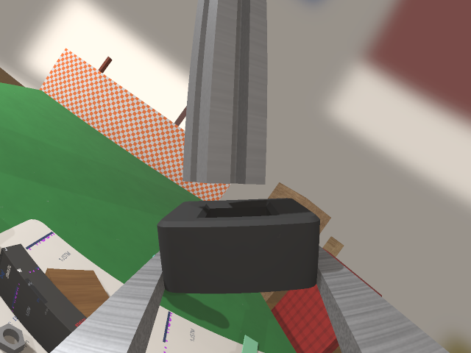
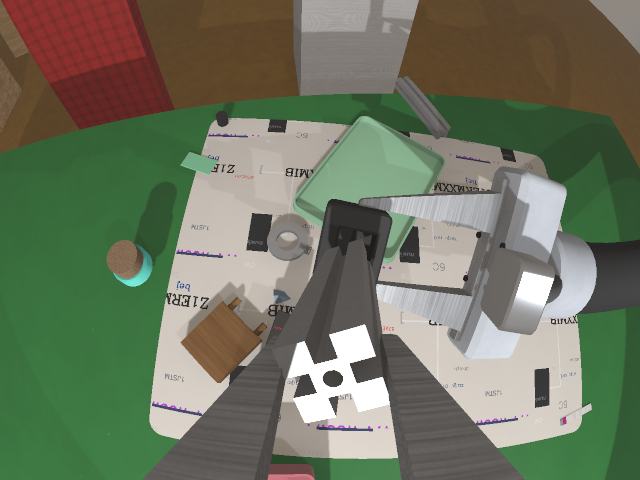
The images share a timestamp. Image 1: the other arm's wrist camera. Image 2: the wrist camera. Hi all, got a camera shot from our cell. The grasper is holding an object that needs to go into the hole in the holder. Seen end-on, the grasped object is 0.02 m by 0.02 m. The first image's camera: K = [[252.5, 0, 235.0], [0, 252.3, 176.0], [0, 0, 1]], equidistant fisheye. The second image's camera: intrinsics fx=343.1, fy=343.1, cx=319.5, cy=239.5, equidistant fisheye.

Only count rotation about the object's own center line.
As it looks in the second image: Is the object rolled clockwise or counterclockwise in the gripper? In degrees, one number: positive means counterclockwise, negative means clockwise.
19
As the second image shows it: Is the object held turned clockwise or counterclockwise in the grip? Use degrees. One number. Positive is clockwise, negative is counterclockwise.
-19
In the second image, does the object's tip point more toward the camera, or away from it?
away
